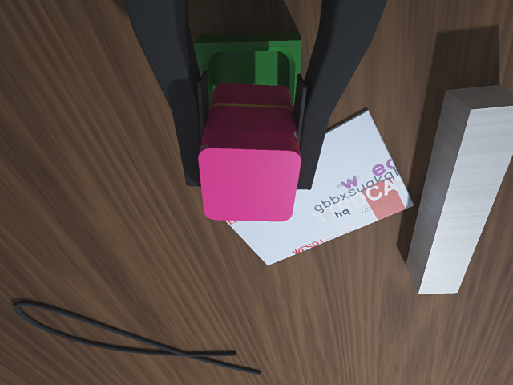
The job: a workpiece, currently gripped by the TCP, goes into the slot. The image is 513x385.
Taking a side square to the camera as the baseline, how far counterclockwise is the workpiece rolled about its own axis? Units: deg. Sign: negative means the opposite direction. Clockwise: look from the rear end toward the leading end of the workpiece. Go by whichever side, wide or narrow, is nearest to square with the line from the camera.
0
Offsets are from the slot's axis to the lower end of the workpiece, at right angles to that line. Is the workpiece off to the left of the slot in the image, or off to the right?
It's off to the right.
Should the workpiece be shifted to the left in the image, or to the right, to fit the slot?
It should be shifted to the left.
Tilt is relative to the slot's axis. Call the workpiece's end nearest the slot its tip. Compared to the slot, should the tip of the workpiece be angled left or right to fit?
Right.
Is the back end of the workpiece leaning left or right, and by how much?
Right, 3°
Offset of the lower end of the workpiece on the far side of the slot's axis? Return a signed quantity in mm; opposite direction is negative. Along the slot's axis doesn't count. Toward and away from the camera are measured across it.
5.1
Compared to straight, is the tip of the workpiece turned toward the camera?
Yes
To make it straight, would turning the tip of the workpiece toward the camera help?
No
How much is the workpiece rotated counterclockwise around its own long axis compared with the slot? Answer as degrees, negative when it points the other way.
-4
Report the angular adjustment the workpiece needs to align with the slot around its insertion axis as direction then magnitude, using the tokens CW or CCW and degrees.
CCW 4
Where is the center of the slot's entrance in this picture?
(249, 95)
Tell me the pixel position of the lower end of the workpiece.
(251, 119)
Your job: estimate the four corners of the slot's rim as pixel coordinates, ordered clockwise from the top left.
(205, 53), (291, 51), (288, 131), (214, 131)
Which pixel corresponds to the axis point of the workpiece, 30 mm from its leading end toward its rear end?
(249, 170)
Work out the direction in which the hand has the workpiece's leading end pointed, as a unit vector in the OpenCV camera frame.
[0.00, -0.68, 0.74]
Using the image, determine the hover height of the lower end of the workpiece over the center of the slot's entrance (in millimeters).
10.6 mm
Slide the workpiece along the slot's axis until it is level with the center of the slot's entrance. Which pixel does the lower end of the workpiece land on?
(252, 108)
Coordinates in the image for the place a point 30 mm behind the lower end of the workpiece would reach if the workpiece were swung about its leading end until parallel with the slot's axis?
(245, 161)
